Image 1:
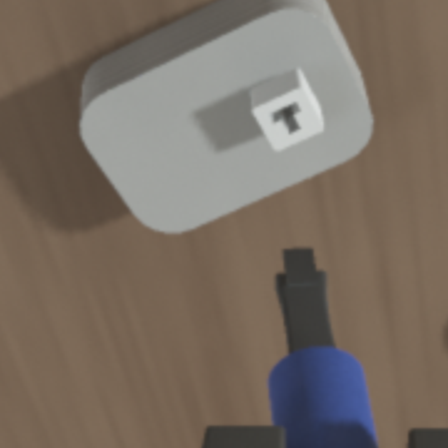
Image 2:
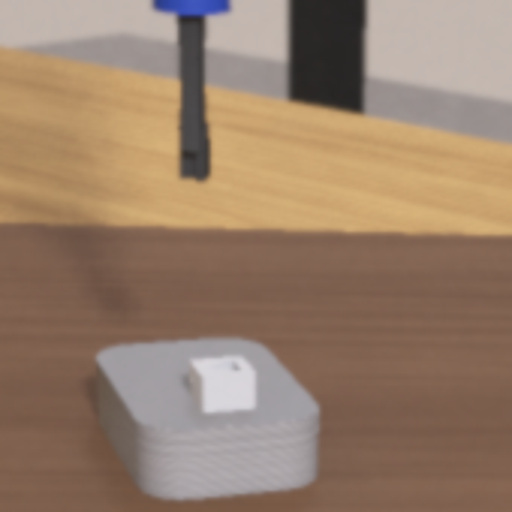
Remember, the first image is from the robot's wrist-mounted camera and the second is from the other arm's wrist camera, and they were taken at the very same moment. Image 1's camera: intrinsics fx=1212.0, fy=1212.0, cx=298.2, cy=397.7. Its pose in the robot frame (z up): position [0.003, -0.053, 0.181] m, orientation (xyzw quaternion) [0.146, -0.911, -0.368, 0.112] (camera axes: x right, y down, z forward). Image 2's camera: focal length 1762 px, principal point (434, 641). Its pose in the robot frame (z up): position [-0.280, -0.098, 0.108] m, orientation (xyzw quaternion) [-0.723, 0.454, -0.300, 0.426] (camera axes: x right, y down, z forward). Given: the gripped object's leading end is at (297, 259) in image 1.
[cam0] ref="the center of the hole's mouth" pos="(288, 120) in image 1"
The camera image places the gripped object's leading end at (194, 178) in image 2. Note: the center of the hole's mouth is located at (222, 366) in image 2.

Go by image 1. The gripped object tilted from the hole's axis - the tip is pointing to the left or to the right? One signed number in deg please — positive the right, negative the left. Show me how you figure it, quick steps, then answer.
Tip at (297, 259)
30 mm back along its center line: (320, 410)
If it were straight, that would be at (320, 410)
The difference has a component of 0.0 px to the left
At about 8.08 px/mm, that's 0.0 / 8.08 = 0.0 mm
Its back end leans asin(0.0 / 30) = 0° that way
Final answer: 0

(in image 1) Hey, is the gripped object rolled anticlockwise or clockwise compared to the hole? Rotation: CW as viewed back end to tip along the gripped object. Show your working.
Across its tip, its midline runs from (282, 260) to (312, 258)
Matched to the hole, that would run from (283, 265) to (311, 253)
So it's rolled about 25° clockwise
Final answer: clockwise

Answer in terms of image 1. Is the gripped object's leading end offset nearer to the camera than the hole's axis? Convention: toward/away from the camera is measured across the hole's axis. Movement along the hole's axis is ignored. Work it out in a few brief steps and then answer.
Image 1: tip at (297, 259), hole at (288, 120)
Image 2: tip at (194, 178), hole at (222, 366)
Let g be the gap along the axis, d the offset away from image 1's camera, and s the offset to the right in image 1
s ≈ -2.0 mm
In image 1 it looks 19.1 mm out along the axis: 0.54 g + 0.84 d + 0.01 s = 19.1
In image 2 it looks 28.2 mm out along the axis: 0.95 g + 0.01 d - 0.32 s = 28.2
Solving: g = 29.0 mm, d = 4.1 mm
Final answer: no
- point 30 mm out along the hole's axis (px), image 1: (308, 237)
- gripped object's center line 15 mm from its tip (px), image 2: (192, 76)
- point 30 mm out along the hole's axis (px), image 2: (221, 176)
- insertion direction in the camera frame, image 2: [-0.05, 0.89, 0.46]
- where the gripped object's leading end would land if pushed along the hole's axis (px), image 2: (196, 362)
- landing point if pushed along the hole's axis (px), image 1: (279, 144)
